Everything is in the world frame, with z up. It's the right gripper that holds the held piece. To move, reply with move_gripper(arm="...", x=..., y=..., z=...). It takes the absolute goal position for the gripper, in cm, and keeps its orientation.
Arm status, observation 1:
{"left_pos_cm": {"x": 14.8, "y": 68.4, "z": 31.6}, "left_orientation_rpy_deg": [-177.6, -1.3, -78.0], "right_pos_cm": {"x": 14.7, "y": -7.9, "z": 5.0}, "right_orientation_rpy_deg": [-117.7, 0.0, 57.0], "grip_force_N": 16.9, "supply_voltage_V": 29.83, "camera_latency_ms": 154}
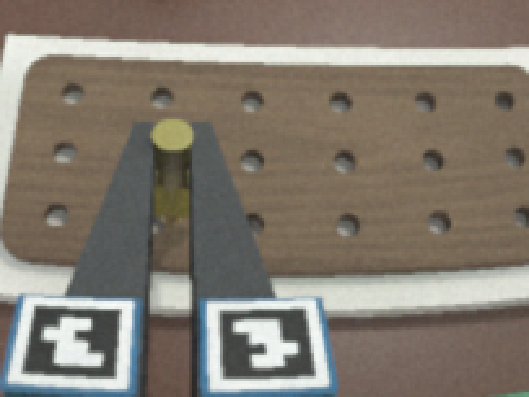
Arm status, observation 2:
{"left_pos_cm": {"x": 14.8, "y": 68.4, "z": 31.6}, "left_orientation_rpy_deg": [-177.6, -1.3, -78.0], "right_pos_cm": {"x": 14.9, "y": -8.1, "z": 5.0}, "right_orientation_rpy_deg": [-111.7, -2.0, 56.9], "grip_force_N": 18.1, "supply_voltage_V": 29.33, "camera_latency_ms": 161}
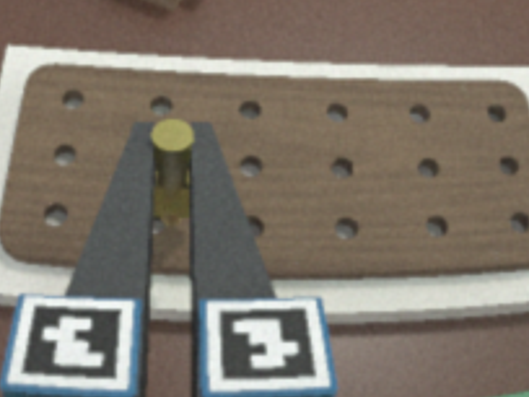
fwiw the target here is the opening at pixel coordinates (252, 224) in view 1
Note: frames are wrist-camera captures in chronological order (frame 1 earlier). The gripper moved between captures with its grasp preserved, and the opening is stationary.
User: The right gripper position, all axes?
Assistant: {"x": 14.9, "y": -8.1, "z": 5.0}
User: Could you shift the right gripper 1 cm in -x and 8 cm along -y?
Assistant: move_gripper(arm="right", x=13.9, y=-16.1, z=5.0)
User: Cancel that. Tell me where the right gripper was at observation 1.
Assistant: {"x": 14.7, "y": -7.9, "z": 5.0}
